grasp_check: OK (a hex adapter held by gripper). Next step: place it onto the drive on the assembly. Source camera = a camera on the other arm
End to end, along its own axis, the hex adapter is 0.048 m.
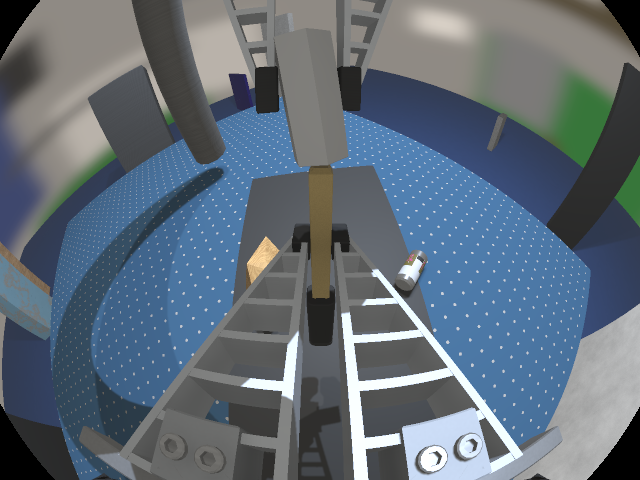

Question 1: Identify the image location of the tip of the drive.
(320, 166)
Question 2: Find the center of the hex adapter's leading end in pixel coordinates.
(320, 158)
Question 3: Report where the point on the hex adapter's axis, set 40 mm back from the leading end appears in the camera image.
(303, 57)
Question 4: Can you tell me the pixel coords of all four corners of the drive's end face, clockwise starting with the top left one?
(311, 163), (330, 163), (331, 169), (310, 169)
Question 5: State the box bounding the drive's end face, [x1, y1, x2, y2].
[310, 163, 331, 169]
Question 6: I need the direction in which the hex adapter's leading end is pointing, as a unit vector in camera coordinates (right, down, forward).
[0.15, 0.82, 0.56]
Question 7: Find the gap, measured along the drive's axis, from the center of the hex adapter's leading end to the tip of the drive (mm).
3.2 mm
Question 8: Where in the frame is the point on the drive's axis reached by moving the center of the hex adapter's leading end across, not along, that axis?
(320, 158)
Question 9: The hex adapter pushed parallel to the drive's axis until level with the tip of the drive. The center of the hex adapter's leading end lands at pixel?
(320, 166)
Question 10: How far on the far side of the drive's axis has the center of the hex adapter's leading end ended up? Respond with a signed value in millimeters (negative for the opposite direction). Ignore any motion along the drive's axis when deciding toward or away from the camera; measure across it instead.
0.0
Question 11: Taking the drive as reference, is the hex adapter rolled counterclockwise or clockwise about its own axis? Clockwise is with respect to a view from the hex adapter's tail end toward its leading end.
Counterclockwise
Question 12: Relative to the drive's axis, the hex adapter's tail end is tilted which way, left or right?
Left
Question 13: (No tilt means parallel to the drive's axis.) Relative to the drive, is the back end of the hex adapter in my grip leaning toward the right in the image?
No
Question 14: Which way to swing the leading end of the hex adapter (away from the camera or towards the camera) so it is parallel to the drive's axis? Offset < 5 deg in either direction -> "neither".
neither
